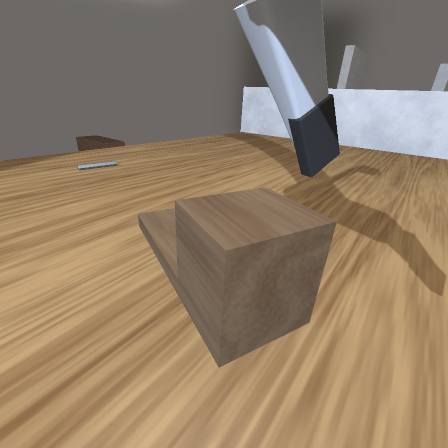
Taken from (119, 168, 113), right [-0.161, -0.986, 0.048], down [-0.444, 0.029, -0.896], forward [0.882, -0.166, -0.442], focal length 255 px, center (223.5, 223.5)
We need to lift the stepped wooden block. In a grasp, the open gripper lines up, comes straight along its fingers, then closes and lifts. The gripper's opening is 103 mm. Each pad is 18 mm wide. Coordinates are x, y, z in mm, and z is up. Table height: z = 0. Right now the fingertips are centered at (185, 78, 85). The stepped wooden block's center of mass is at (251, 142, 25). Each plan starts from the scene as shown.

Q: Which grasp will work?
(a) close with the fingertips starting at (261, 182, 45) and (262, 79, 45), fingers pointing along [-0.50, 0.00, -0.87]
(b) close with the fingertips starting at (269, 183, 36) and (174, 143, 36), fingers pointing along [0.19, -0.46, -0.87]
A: (b)
